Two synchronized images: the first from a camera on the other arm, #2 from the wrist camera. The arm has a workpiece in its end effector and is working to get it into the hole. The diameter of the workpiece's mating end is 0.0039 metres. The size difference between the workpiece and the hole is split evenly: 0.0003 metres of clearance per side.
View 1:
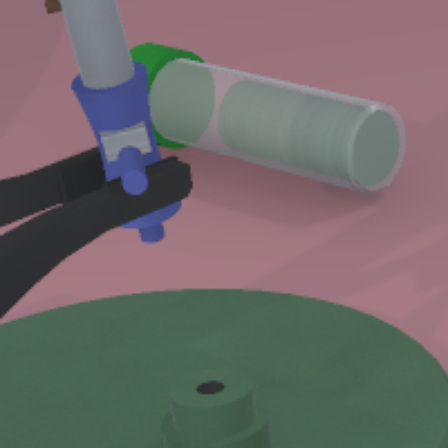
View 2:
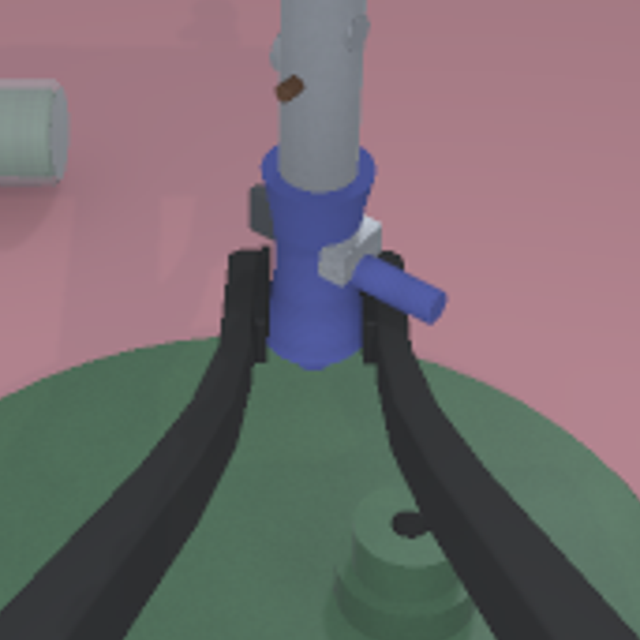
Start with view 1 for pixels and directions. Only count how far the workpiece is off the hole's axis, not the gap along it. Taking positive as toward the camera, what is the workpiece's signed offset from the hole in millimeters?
-10.9 mm
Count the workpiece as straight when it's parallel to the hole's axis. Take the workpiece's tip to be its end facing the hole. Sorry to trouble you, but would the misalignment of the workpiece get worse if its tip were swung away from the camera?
Yes
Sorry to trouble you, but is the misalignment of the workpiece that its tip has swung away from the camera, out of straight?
Yes
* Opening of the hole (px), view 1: [210, 387]
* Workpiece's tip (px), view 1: [153, 237]
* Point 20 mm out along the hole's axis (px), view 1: [194, 273]
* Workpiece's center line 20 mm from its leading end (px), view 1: [121, 121]
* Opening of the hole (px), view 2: [410, 524]
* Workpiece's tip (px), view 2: [313, 359]
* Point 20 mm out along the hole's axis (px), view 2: [419, 391]
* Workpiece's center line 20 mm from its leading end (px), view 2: [317, 222]
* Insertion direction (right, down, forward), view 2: [-0.01, 0.87, 0.49]
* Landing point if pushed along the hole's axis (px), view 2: [310, 507]
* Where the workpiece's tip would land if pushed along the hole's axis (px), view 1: [173, 363]
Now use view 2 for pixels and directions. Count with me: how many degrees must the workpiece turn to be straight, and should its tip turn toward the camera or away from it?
7.7 degrees, toward the camera.
